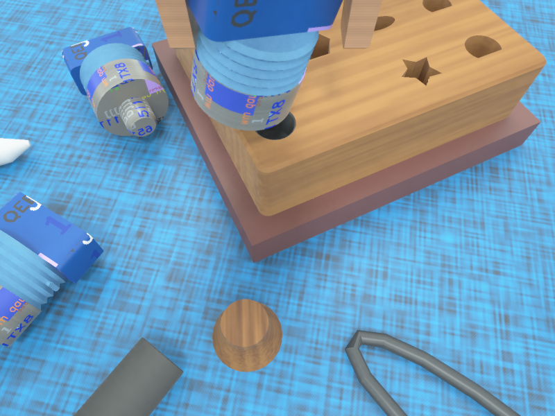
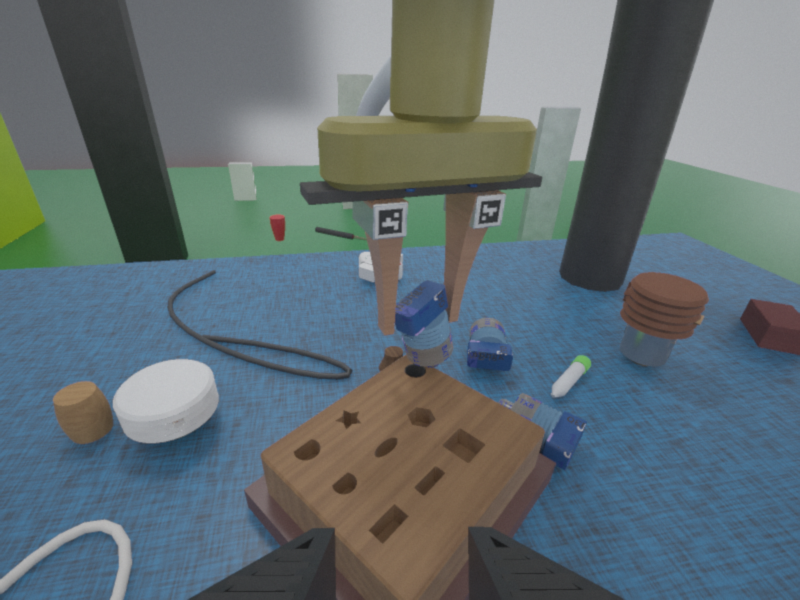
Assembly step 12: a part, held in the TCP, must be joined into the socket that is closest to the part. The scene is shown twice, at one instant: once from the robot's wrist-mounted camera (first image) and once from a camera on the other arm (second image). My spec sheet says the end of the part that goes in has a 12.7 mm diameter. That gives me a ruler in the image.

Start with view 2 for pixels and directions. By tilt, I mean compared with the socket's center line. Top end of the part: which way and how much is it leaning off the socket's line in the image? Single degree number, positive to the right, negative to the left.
-13°

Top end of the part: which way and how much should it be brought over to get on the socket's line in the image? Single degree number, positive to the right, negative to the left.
13°

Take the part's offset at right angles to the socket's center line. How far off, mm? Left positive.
-10.7 mm

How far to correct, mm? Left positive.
10.7 mm

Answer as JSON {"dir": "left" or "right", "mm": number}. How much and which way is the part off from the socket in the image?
{"dir": "right", "mm": 10.7}

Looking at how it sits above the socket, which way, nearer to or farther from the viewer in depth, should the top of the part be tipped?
Away from the viewer

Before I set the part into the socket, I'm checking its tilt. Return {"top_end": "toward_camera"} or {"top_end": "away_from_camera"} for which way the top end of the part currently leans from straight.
{"top_end": "toward_camera"}

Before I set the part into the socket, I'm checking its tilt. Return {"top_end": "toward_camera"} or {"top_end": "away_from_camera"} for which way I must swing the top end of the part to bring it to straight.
{"top_end": "away_from_camera"}

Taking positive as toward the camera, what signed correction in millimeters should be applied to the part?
+5.7 mm
